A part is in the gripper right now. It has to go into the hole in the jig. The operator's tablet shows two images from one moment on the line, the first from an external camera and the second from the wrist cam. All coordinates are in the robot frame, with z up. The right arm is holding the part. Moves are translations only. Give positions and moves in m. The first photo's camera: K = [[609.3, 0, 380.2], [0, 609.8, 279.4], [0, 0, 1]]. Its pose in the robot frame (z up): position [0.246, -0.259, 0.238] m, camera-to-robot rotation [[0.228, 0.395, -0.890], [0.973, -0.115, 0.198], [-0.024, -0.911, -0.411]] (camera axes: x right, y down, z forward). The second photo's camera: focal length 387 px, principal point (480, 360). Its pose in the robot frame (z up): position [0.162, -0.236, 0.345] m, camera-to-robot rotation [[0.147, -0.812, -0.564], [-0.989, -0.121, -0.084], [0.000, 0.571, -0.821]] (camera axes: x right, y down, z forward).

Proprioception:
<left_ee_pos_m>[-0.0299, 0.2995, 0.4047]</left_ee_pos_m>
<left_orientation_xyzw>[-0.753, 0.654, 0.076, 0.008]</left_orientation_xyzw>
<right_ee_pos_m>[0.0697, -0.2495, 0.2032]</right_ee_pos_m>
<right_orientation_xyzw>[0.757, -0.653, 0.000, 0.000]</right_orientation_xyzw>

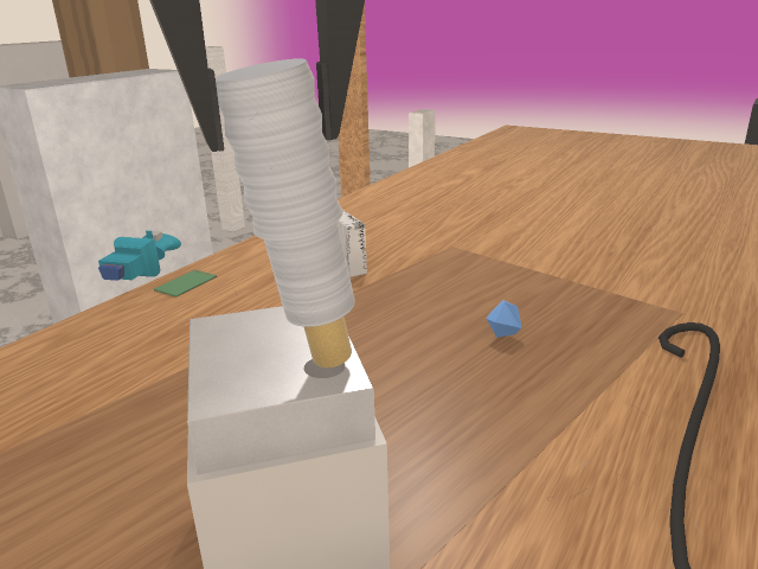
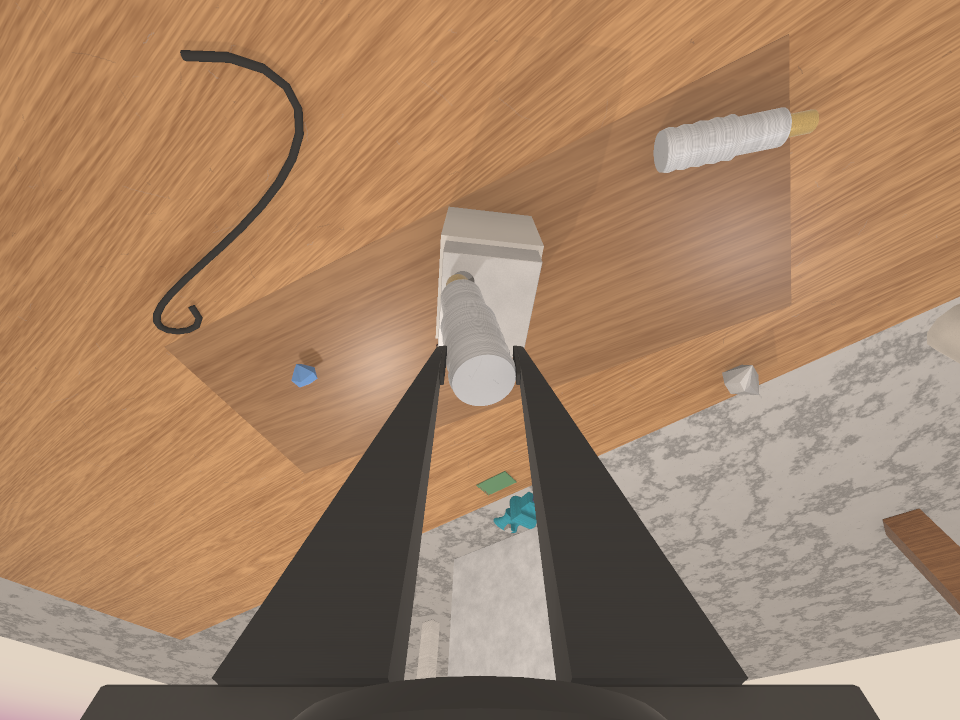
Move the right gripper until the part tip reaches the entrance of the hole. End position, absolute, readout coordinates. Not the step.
[0.0702, -0.2526, 0.1997]
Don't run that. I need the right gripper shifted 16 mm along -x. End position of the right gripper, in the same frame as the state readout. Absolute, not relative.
[0.0537, -0.2495, 0.2032]
